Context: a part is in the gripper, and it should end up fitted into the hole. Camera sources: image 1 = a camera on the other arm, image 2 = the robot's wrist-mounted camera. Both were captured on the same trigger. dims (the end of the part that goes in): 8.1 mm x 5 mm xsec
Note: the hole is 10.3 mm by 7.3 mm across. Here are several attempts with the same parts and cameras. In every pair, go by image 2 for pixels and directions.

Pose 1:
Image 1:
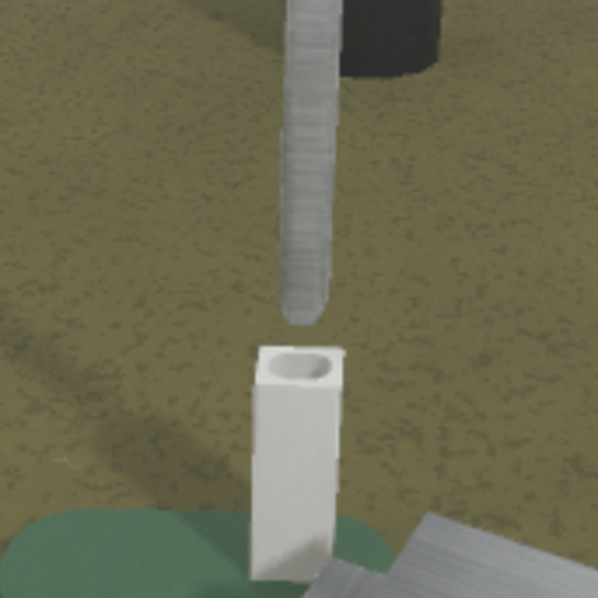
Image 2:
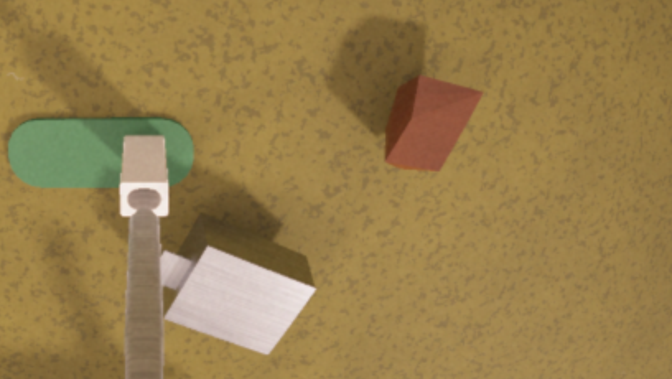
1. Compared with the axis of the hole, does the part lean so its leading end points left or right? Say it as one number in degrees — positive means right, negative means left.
0

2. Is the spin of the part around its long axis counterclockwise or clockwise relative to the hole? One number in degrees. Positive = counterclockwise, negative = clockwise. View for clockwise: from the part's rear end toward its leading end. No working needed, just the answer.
0

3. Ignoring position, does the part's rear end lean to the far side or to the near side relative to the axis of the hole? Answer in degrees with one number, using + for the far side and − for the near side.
0

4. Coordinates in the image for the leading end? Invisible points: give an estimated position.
[144, 213]

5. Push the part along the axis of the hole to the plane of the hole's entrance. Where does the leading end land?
[144, 199]

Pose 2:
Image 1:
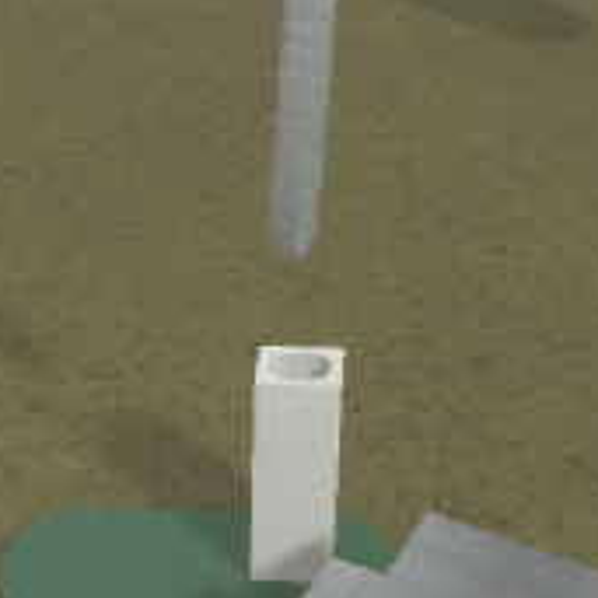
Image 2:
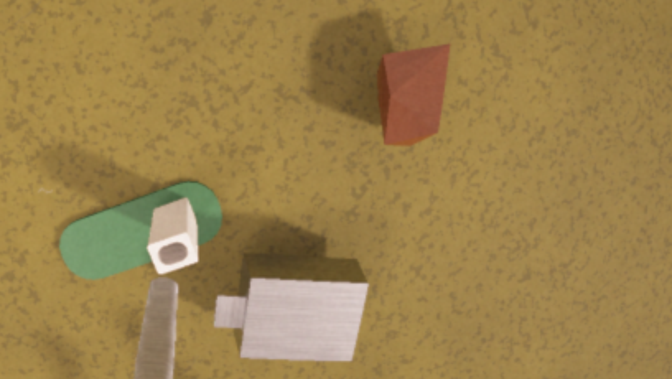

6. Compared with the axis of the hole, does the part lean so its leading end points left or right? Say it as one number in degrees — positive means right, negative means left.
0

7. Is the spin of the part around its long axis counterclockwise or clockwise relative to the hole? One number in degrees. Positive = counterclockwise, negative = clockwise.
-25

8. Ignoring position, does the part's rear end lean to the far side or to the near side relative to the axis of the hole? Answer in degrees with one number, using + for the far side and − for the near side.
-6

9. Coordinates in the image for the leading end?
[164, 282]

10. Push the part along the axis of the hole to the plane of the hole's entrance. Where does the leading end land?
[166, 256]

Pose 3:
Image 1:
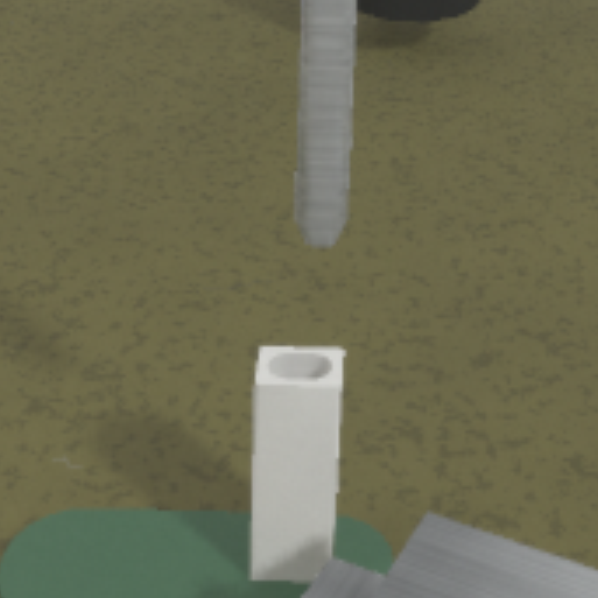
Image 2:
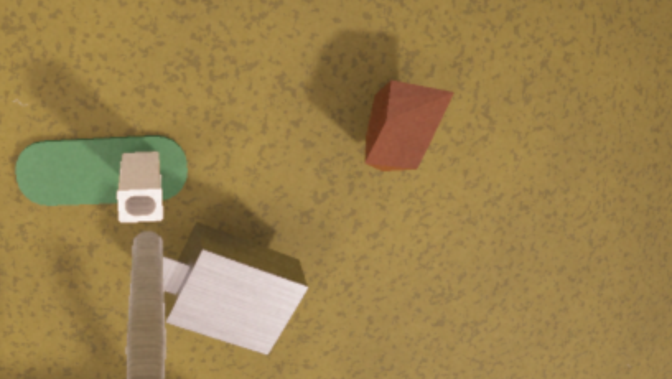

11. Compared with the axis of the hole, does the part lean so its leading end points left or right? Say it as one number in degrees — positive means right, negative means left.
0

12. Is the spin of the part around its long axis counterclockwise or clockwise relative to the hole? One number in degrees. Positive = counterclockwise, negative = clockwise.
0

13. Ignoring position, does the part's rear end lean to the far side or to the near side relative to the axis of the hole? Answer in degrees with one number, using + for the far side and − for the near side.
-1

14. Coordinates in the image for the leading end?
[147, 236]

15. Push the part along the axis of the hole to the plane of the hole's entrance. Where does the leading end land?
[147, 205]

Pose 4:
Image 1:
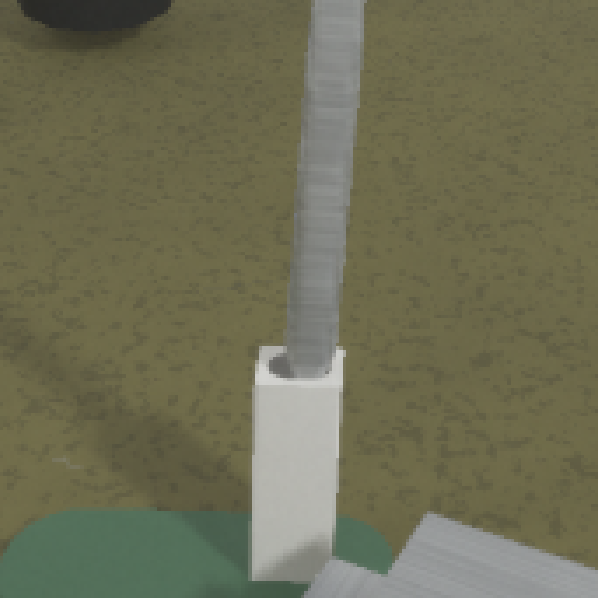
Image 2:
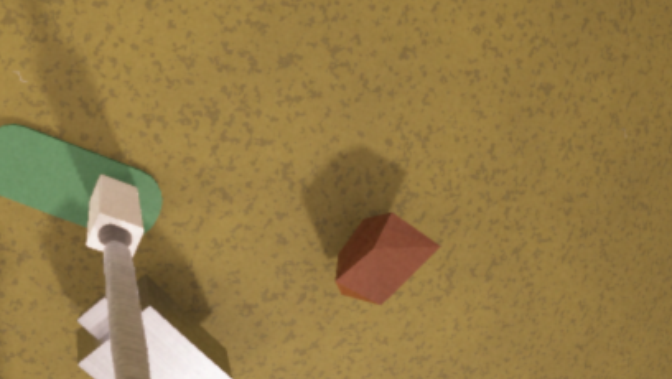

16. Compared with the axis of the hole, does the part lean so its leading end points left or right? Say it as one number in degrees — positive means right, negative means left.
-2

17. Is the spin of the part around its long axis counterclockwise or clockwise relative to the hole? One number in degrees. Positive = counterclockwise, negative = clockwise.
0

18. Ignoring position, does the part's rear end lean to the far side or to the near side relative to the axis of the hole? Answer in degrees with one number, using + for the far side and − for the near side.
1

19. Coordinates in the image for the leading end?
[116, 246]

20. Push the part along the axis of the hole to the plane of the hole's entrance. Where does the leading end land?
[116, 245]

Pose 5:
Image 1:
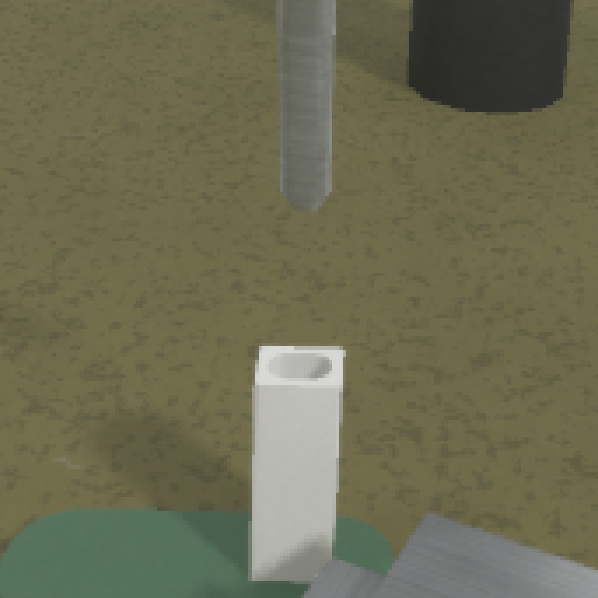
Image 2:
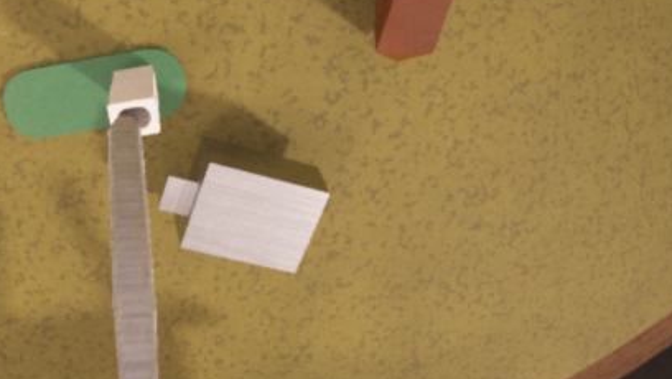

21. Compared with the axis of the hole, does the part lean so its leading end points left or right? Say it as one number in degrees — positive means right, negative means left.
-5

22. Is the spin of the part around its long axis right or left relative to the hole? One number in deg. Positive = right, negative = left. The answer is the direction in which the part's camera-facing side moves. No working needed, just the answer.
10

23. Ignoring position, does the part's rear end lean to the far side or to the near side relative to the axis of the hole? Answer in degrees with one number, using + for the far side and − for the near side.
21

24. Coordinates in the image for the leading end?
[124, 120]

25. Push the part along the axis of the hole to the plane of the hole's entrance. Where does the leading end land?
[126, 91]
